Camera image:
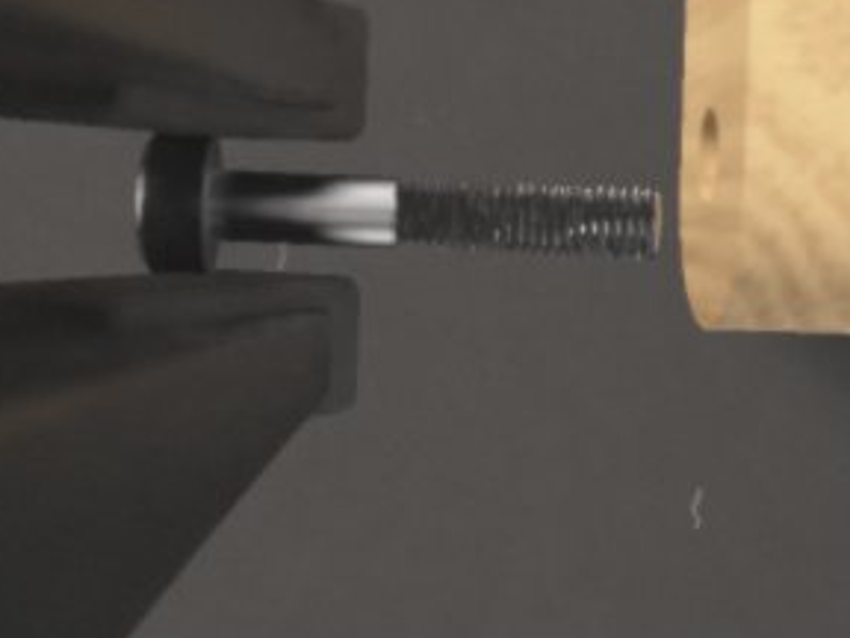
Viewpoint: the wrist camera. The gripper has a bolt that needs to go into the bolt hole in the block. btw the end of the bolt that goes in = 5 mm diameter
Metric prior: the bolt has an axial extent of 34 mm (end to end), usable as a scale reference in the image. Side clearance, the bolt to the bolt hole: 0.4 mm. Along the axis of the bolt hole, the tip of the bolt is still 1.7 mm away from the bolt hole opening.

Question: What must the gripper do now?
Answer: Shift the bolt 5 mm up in the image and 8 mm towards the camera. Then guide it straight in.

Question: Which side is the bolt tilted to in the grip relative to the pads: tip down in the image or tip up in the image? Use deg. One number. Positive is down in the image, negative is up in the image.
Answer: 1

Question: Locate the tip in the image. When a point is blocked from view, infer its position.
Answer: [654, 224]

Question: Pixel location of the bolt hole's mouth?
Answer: [708, 153]

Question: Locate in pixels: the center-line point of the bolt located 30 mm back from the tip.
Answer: [212, 204]

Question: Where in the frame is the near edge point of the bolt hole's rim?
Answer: [718, 152]

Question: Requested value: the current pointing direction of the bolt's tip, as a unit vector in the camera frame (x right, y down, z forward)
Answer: [1.00, 0.04, 0.05]

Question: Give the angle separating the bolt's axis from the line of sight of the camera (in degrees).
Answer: 81°

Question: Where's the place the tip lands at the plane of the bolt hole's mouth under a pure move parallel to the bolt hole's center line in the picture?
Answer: [679, 225]
